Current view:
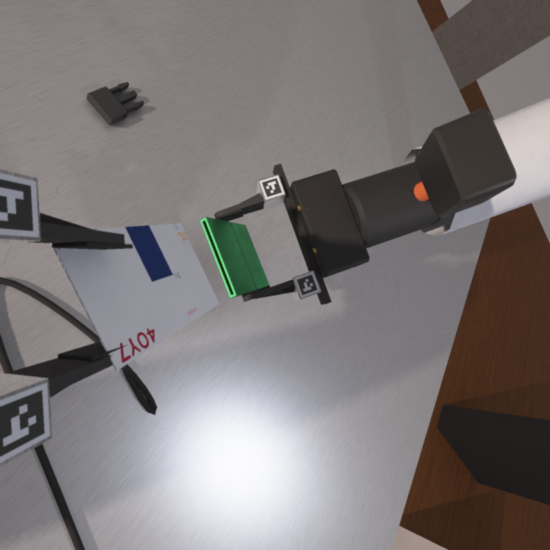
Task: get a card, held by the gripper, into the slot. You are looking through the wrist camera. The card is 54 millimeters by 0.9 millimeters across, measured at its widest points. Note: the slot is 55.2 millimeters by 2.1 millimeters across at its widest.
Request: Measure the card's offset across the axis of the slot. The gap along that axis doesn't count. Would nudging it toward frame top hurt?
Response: No
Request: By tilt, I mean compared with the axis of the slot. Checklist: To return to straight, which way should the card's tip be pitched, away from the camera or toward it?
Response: The tip should be pitched 4° toward the camera.
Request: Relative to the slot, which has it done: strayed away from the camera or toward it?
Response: toward
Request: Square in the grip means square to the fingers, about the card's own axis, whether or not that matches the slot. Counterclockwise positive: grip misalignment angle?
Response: +22°
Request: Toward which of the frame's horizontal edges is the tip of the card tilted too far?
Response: Toward the top edge
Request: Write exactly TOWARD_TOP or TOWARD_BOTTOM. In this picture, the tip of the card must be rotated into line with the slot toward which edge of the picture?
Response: TOWARD_BOTTOM
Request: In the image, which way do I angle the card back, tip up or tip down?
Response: Tip down
